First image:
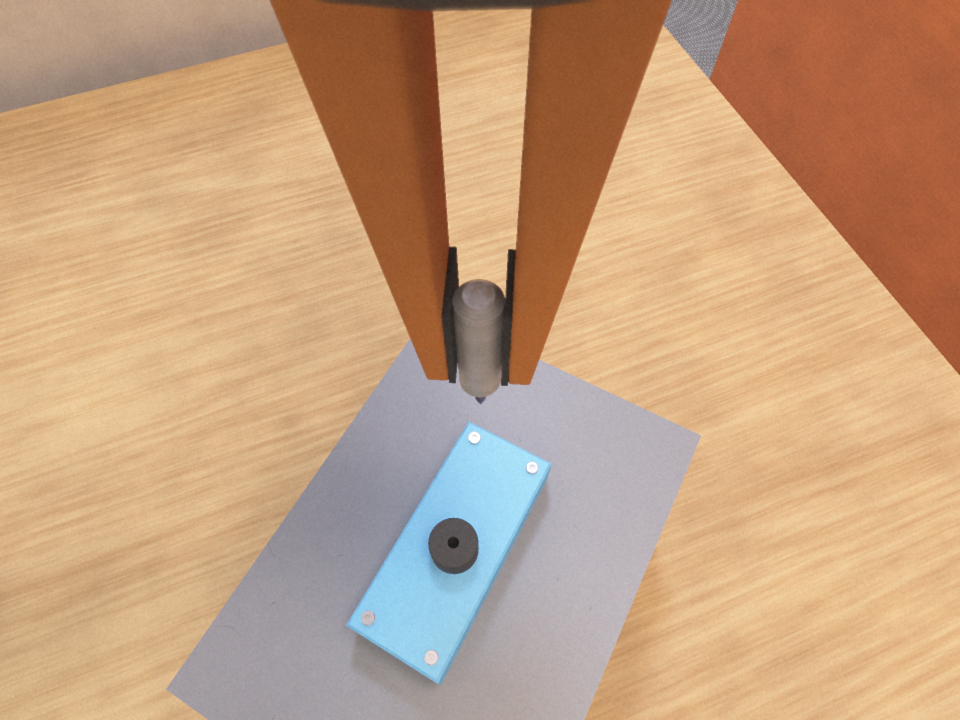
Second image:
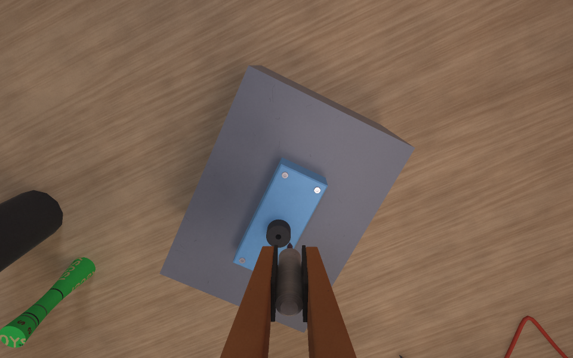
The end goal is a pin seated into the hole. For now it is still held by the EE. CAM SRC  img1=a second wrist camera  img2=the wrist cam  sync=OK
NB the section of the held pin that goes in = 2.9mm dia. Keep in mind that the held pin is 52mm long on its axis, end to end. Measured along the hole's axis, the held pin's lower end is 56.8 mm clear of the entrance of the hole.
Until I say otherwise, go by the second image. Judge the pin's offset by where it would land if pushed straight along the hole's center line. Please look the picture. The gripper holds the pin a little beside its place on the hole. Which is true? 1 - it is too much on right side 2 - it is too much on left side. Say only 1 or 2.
1
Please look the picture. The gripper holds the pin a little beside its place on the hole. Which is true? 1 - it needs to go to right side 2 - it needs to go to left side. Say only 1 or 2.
2
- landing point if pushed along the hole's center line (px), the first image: [481, 470]
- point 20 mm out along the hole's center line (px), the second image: [277, 251]
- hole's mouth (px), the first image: [453, 542]
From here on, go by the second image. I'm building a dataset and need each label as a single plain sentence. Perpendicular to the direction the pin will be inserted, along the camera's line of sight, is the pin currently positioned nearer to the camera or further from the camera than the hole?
It is positioned nearer to the camera.
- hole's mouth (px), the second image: [278, 236]
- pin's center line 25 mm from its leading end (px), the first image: [479, 359]
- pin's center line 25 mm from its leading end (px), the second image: [289, 269]
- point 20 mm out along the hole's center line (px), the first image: [450, 528]
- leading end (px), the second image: [289, 242]
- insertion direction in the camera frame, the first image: [0.01, 0.47, 0.88]
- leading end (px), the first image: [480, 403]
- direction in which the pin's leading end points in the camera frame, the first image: [0.01, 0.47, 0.88]
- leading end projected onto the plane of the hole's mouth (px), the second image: [290, 202]
